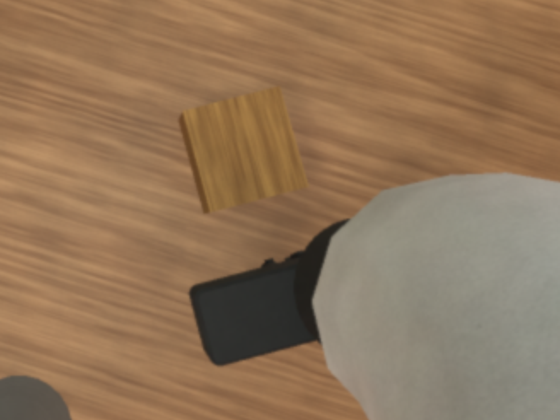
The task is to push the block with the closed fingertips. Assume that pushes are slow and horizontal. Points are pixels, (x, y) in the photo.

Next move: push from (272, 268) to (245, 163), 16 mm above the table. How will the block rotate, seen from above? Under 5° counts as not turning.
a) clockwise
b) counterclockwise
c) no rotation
c

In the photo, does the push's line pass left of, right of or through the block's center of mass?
Through it

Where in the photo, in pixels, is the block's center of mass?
(240, 151)
